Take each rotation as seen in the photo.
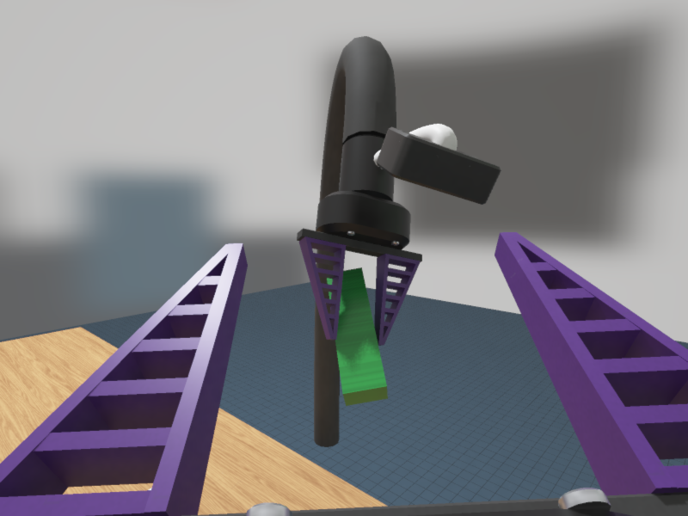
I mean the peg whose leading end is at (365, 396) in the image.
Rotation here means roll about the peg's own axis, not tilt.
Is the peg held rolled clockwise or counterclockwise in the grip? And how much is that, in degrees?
30° counterclockwise
